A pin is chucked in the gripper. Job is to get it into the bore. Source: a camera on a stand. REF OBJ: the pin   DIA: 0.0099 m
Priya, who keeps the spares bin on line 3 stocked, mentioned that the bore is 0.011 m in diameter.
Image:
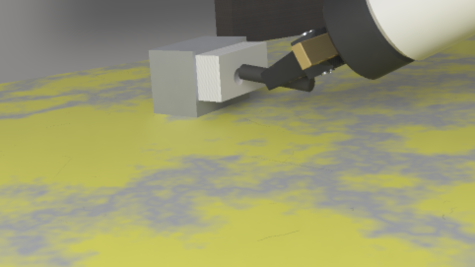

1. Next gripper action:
Tilt the pin's tail end 7° up in the image and 4° towards the camera, pivoting on its tip. Move the pin 3 mm down in the image. Then slide it straight in.
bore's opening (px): (238, 76)
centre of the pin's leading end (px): (241, 71)
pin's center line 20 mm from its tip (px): (269, 76)
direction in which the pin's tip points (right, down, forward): [-0.78, -0.20, 0.60]
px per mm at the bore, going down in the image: 1.6
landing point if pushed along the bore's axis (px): (238, 71)
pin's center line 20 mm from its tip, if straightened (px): (269, 72)
